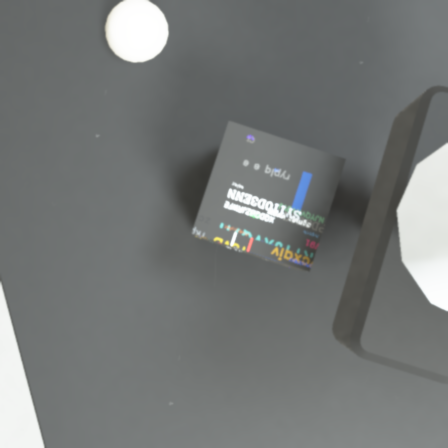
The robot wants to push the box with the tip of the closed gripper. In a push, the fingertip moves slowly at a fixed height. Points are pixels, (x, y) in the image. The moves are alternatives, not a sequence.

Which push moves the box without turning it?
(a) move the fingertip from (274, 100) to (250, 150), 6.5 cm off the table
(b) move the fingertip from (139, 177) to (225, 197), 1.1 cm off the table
(b)
